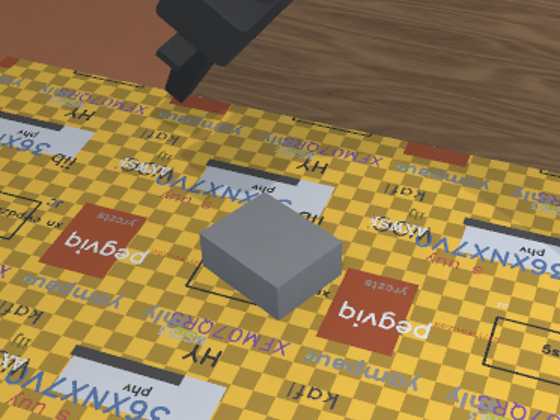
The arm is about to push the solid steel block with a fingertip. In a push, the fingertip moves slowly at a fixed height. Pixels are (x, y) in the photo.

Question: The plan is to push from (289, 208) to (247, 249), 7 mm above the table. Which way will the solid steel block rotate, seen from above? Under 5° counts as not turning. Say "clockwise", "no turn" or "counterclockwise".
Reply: counterclockwise
